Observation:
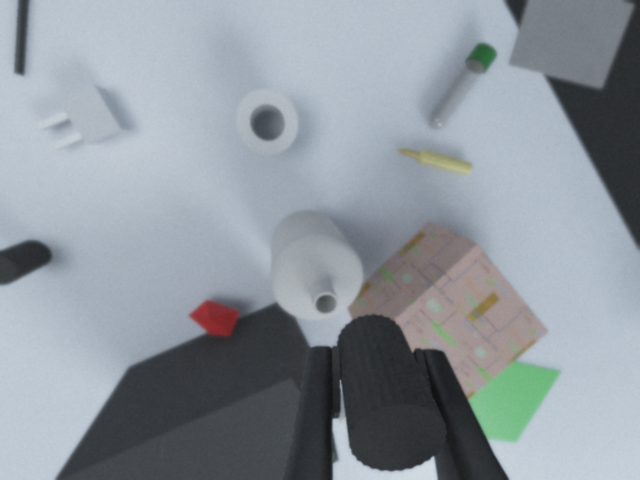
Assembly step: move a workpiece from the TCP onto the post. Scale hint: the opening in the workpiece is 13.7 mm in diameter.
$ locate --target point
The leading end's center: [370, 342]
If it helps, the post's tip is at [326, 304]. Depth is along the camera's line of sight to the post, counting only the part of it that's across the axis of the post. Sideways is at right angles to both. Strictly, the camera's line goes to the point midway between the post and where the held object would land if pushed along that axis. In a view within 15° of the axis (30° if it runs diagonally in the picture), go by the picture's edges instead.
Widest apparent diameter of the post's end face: 26 px
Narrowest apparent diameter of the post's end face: 23 px
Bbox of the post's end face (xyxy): [313, 292, 338, 315]
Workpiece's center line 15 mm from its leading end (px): [382, 385]
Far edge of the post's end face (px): [330, 314]
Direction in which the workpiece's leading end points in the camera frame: [-0.03, -0.36, 0.93]
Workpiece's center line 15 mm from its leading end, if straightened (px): [389, 382]
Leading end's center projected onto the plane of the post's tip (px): [335, 272]
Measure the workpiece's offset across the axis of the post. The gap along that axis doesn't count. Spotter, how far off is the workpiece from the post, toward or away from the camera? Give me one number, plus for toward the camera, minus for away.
+13.3 mm
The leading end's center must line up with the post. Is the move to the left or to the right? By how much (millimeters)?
Left, 9.4 mm
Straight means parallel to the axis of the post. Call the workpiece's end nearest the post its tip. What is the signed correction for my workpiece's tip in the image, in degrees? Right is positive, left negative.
-7°
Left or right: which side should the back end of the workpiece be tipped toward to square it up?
Right
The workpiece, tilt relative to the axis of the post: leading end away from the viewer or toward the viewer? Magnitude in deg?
Toward, 1 deg
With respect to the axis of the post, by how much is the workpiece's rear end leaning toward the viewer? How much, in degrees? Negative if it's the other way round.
-1
